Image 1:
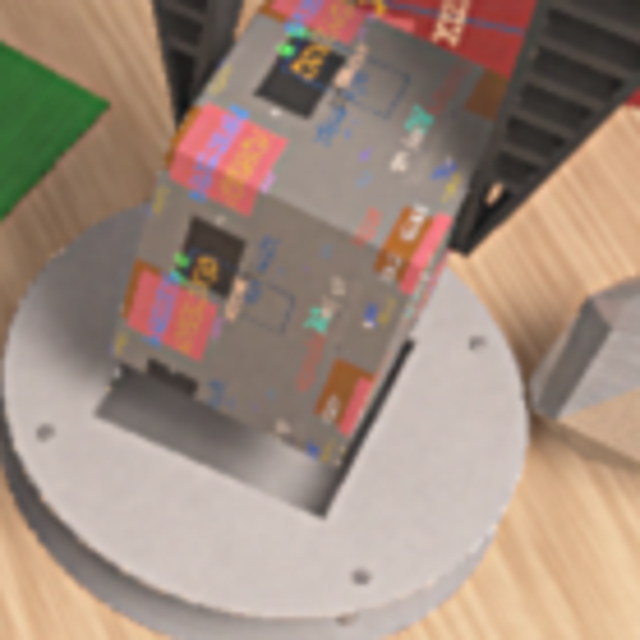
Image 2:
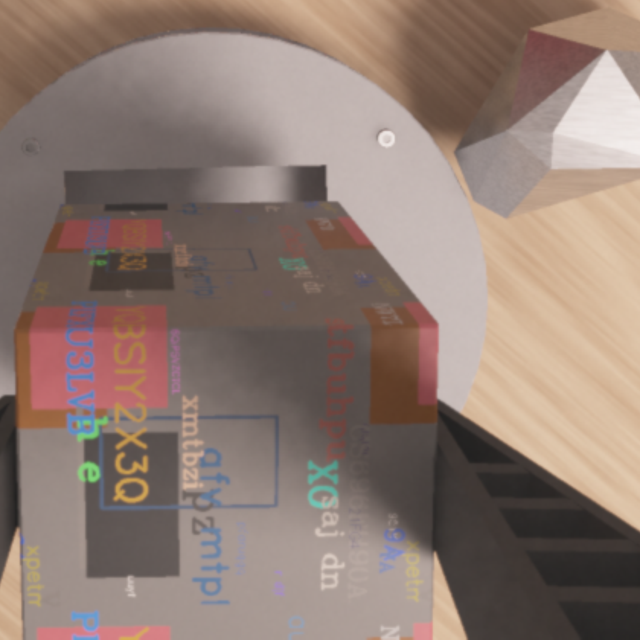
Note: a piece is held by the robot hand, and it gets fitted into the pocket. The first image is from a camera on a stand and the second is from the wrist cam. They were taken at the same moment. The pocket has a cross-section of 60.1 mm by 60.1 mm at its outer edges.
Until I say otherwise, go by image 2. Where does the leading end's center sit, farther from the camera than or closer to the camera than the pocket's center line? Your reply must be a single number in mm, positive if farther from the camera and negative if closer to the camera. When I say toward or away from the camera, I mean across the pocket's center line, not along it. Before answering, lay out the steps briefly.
Image 2: leading end at (200,336), pocket at (198,295)
Image 1: leading end at (271,326), pocket at (256,377)
Let g be the gap along the axis, d the offset away from image 2's camera, and s the offset to the right in image 2
s ≈ 0.6 mm
In image 2 it looks 8.4 mm out along the axis: 0.31 g + 0.95 d = 8.4
In image 1 it looks 12.3 mm out along the axis: 0.6 g - 0.77 d - 0.19 s = 12.3
Solving: g = 22.6 mm, d = 1.5 mm
Answer: 1.5

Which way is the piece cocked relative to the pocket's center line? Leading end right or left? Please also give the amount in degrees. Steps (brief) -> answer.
Leading end at (200,336)
50 mm back along its center line: (215,443)
If it were straight, that would be at (198,444)
The difference has a component of 16.3 px right
At about 6.17 px/mm, that's 16.3 / 6.17 = 2.6 mm
Its rear end leans asin(2.6 / 50) = 3° that way, so its leading end points left
Answer: 3° left

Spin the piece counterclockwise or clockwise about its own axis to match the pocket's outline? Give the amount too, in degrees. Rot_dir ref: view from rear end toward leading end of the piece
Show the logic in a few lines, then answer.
Across its leading end, its midline runs from (63,337) to (336,334)
Matched to the pocket, that would run from (63,340) to (336,331)
So it's rolled about 1° clockwise
Answer: 1° counterclockwise
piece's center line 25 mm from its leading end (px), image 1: (295,261)
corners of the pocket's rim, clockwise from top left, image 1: (194,244), (417,340), (324,520), (91,415)
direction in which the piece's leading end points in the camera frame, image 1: [-0.09, 0.55, 0.83]
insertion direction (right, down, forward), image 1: [-0.04, 0.57, 0.82]
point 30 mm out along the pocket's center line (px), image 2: (197,341)
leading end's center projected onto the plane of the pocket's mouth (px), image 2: (200,302)
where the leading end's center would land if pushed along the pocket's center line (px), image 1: (256,382)
